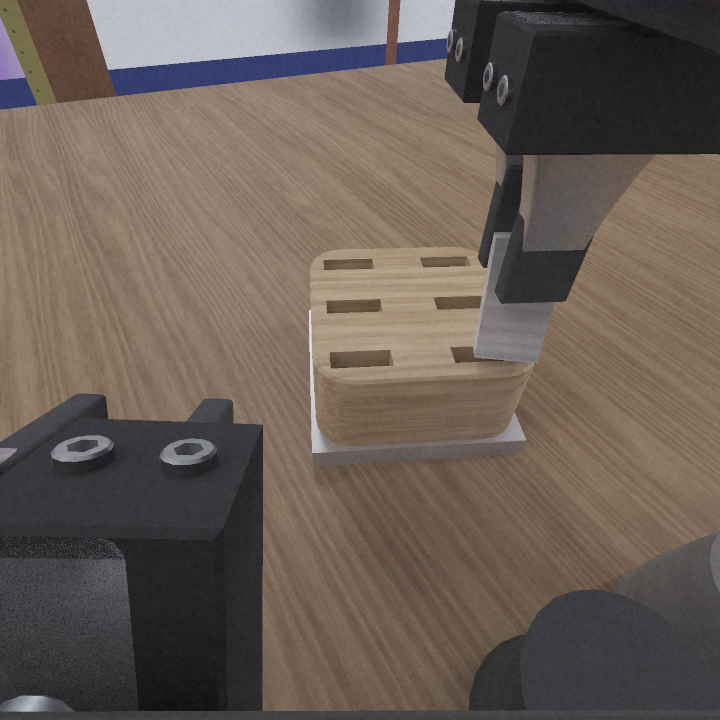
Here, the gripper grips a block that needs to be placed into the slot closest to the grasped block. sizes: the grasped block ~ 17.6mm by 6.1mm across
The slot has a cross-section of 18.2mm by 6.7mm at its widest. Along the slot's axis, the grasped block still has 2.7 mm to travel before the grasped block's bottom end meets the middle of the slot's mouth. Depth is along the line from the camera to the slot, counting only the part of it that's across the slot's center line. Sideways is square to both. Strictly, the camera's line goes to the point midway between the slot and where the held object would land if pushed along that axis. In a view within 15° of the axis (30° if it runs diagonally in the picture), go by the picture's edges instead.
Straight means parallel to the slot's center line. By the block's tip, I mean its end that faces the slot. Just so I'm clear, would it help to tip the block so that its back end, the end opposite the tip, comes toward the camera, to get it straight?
Yes

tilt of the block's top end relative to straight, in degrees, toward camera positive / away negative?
-12°

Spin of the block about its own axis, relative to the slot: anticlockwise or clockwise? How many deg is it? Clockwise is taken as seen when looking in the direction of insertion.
clockwise, 14 deg

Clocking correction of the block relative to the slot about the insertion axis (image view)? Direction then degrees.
CCW 14 deg

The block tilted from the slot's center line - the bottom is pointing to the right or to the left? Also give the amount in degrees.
right, 5 deg

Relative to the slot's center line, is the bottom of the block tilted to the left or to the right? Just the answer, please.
right

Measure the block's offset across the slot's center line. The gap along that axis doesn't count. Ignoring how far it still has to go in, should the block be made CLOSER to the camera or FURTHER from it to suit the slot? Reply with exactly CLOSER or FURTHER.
FURTHER

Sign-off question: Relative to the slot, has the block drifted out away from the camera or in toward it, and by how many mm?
In toward the camera, 0.9 mm

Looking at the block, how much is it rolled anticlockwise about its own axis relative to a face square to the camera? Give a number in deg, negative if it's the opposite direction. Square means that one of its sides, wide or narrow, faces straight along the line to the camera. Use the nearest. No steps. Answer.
13

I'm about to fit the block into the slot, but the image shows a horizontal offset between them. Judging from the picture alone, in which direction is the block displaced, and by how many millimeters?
Right, 6.0 mm.

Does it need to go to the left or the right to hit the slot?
left

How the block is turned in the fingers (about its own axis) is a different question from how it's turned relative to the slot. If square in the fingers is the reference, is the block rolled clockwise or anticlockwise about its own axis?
clockwise

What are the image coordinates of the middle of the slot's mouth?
(482, 353)

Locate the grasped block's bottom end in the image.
(504, 355)

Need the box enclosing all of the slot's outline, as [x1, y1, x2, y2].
[450, 344, 515, 362]

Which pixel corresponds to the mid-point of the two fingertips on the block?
(519, 278)

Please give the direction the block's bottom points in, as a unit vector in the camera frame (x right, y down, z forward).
[-0.02, 0.85, 0.53]

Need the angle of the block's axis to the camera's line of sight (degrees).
61 deg

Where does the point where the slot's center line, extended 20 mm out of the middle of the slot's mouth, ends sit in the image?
(498, 300)

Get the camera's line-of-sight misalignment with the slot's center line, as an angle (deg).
49 deg

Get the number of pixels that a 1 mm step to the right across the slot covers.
3.4

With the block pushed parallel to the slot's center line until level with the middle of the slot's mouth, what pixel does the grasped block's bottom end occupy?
(502, 361)
